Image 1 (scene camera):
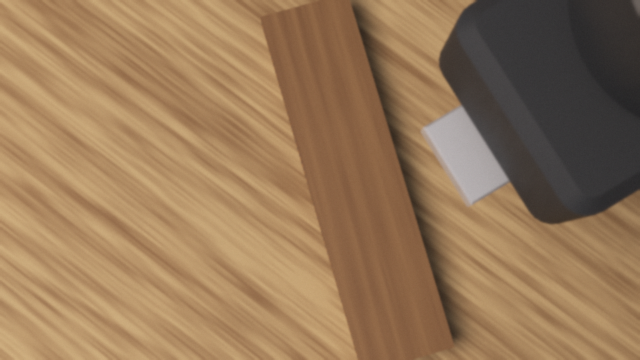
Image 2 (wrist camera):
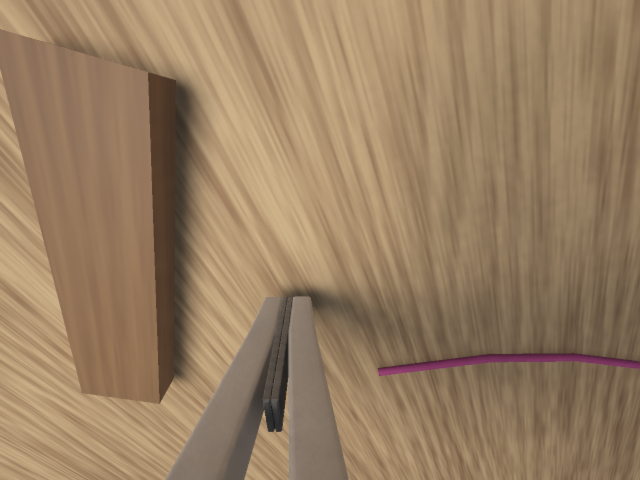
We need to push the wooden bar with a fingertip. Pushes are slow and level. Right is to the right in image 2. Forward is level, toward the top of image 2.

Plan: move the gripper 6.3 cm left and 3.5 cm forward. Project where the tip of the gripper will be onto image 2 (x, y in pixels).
(77, 223)

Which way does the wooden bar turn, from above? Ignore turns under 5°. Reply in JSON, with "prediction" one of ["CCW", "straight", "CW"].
{"prediction": "CCW"}
